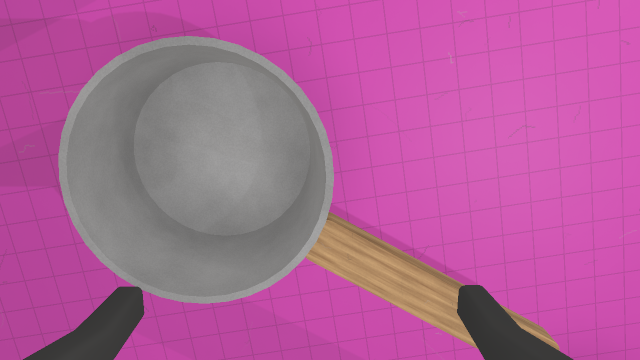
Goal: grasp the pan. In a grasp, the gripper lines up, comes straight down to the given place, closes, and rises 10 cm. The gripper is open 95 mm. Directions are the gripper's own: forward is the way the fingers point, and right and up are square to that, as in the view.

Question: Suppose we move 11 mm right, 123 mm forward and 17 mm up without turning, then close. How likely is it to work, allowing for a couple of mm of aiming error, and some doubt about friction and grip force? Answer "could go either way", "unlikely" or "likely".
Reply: likely

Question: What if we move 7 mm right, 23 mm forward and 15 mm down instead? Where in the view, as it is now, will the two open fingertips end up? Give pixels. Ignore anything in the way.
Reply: (188, 309) and (455, 308)

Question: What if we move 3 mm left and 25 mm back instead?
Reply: (101, 348) and (475, 346)
